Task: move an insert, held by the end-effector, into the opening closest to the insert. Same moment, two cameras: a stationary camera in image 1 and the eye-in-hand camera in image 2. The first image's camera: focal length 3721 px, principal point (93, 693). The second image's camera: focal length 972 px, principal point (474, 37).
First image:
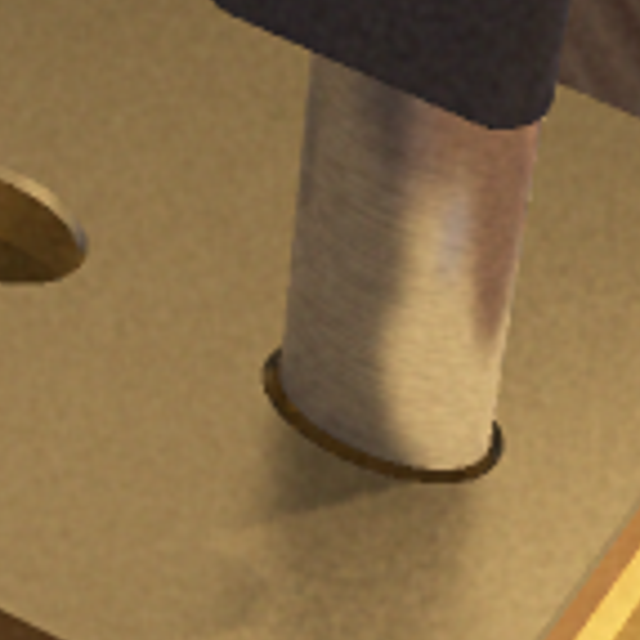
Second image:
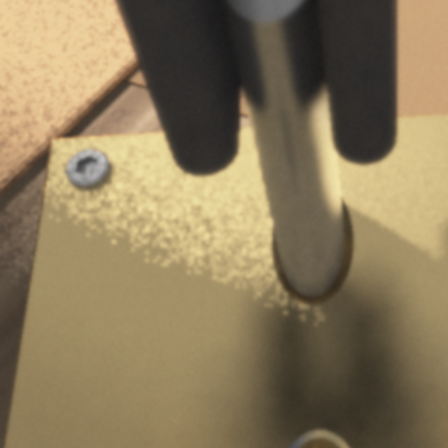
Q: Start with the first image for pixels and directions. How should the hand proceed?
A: It's lined up and straight, so push it straight in.
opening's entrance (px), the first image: (381, 409)
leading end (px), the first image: (383, 407)
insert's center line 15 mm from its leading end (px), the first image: (405, 239)
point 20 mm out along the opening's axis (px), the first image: (411, 182)
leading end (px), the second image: (311, 239)
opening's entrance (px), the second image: (312, 240)
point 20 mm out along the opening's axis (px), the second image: (300, 159)
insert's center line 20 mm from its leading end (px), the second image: (299, 158)
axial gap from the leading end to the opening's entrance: 0.02 cm
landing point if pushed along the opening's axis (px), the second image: (311, 239)
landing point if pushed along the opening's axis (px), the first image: (383, 408)
